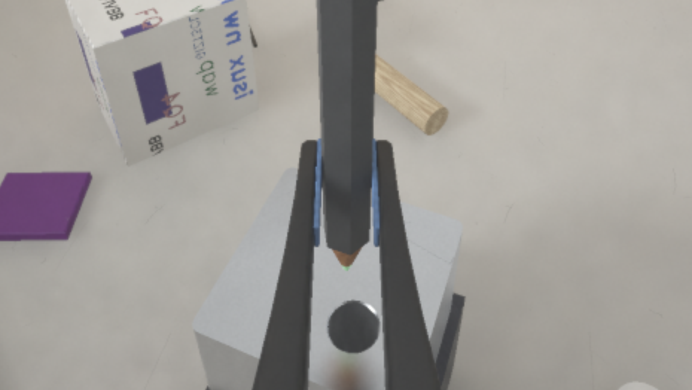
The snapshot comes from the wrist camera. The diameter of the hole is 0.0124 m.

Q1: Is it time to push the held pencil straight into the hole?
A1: Not yet. Move the held pencil 1.5 mm right and 3.7 mm towards the camera. Then guide it straight in.

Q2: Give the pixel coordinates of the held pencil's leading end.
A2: [346, 268]

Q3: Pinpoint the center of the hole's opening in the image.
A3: [353, 326]

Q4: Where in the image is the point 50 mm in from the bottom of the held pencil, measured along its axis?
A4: [346, 111]

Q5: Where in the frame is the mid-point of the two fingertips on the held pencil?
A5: [346, 147]

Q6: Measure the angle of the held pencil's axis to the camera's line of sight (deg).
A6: 32.9°

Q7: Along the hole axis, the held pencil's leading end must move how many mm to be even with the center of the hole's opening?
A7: 17.7 mm

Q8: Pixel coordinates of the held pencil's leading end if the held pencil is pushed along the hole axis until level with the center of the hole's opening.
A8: [347, 311]
